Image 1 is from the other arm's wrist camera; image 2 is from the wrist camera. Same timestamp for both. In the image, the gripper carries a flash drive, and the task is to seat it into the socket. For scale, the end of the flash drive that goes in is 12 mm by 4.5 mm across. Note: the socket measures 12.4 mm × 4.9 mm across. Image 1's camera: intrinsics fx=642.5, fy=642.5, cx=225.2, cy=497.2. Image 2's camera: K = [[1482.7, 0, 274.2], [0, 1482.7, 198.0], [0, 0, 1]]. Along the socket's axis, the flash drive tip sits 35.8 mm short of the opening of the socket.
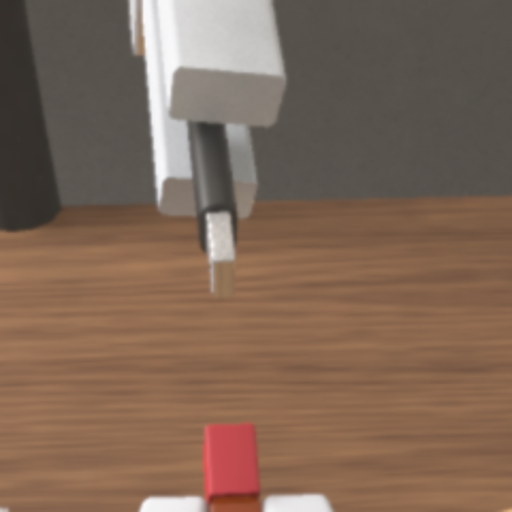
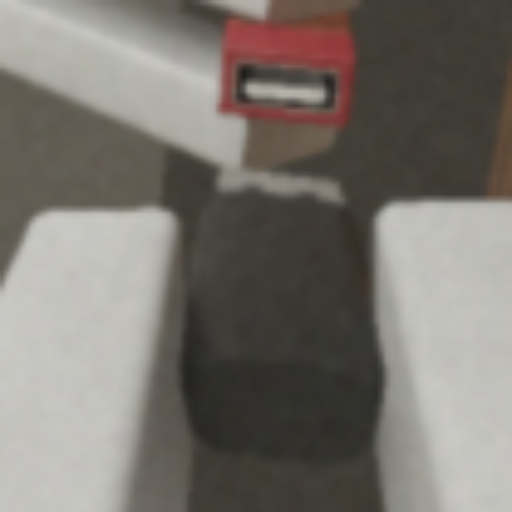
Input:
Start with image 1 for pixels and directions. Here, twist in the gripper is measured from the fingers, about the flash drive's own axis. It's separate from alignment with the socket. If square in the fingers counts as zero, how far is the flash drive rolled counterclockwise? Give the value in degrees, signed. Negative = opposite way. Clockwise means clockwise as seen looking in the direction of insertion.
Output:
-9
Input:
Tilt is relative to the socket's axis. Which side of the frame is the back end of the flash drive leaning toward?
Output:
Left
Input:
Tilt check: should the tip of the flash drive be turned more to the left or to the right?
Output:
left
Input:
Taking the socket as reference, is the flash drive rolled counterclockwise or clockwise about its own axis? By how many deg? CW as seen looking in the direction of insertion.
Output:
clockwise, 2 degrees
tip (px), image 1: (224, 280)
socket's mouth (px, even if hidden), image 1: (227, 441)
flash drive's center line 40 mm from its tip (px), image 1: (206, 132)
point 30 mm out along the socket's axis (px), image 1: (218, 306)
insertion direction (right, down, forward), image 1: [0.06, 0.95, -0.31]
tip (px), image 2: (277, 195)
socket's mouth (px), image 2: (286, 87)
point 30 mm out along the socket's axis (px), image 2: (284, 163)
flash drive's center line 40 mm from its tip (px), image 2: (281, 354)
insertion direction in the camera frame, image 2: [0.01, -0.34, 0.94]
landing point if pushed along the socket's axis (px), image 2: (280, 98)
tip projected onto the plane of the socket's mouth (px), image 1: (235, 440)
